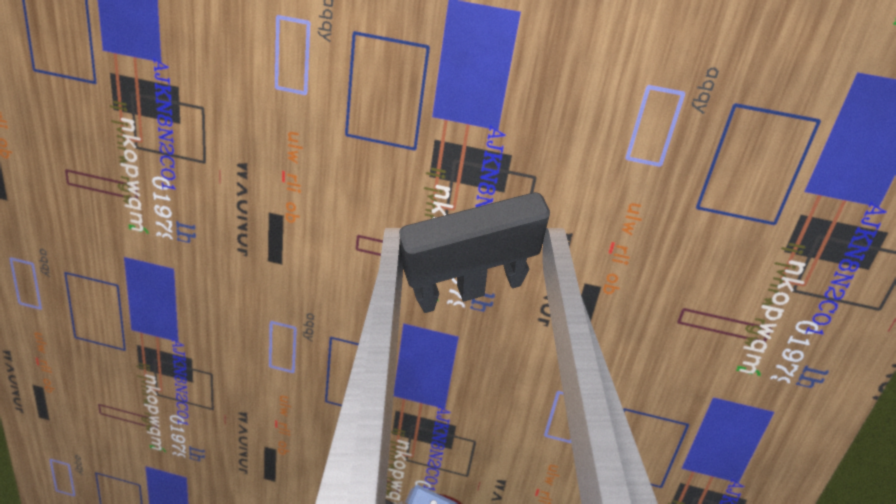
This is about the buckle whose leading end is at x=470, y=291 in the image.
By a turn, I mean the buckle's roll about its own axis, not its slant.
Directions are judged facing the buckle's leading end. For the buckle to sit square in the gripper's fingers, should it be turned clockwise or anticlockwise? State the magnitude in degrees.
Anticlockwise, 17°

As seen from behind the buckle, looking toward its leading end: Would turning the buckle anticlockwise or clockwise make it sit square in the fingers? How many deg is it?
Clockwise, 17°

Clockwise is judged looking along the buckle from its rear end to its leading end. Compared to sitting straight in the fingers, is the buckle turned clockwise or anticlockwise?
Anticlockwise

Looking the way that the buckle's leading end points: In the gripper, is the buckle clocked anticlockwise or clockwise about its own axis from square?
Anticlockwise
